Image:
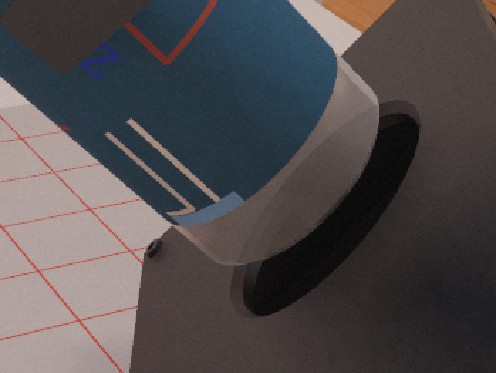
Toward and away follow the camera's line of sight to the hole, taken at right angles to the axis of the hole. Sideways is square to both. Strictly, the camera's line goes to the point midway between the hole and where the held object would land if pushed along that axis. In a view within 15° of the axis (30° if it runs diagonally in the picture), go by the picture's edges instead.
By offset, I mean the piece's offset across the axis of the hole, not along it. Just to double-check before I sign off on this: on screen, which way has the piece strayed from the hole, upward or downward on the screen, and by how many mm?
Upward, 1.1 mm
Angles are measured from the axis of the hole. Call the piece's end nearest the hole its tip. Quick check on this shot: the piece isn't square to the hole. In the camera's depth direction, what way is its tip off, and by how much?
Away from the camera, 8°
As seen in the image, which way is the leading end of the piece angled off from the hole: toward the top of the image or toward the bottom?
bottom
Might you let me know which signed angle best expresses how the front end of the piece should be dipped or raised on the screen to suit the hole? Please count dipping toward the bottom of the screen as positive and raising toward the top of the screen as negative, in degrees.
-3°
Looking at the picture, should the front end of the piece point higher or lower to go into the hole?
higher
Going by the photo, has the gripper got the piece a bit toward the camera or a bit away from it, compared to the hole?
A bit away from the camera, 2.8 mm.
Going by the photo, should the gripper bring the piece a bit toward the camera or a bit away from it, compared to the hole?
A bit toward the camera, 2.8 mm.
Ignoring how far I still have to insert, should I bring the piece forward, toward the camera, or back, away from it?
I should bring it forward.
